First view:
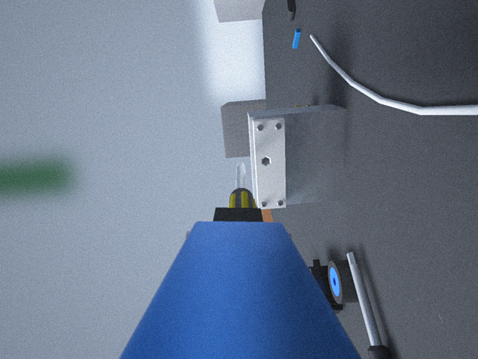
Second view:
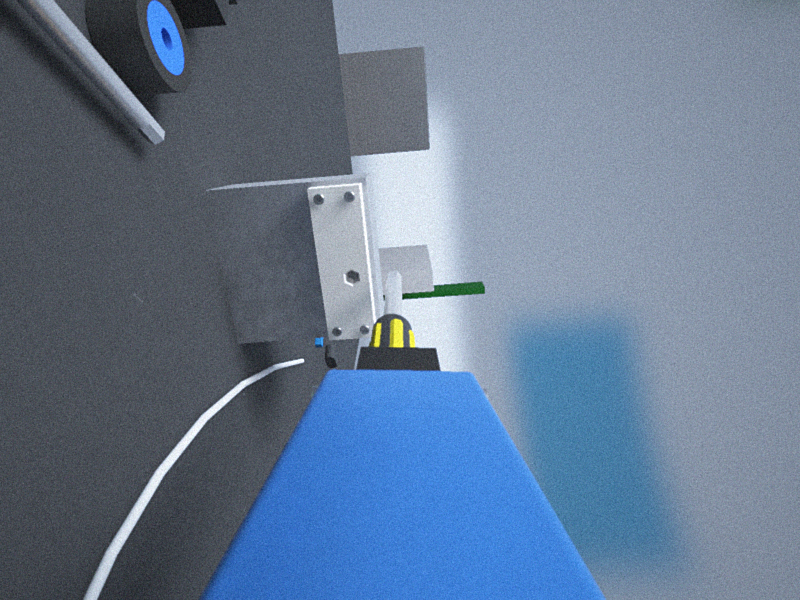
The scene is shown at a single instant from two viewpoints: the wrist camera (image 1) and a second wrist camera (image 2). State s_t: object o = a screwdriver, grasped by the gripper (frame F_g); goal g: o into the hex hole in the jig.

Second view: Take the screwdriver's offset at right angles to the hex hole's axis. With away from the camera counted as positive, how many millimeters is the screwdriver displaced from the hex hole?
-7 mm

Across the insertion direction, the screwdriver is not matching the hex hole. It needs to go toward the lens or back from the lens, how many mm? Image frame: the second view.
Back from the lens, 7 mm.

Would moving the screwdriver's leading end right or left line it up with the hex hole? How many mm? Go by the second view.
Left, 22 mm

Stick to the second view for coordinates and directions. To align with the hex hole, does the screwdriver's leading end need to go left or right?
Left
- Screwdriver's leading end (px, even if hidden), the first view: x=240, y=165
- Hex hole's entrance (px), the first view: x=266, y=161
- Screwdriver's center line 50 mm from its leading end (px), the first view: x=241, y=186
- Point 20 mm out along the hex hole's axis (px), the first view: x=268, y=168
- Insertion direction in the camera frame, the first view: [-0.01, -0.37, 0.93]
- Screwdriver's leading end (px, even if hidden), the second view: x=394, y=276
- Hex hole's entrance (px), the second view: x=351, y=277
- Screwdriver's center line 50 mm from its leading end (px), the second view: x=392, y=311
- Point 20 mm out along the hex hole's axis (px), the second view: x=347, y=288
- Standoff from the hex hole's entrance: 6 mm
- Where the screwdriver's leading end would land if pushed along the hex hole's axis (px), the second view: x=394, y=273
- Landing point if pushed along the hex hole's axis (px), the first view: x=240, y=163

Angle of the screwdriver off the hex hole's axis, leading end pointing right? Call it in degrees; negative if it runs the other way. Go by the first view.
0
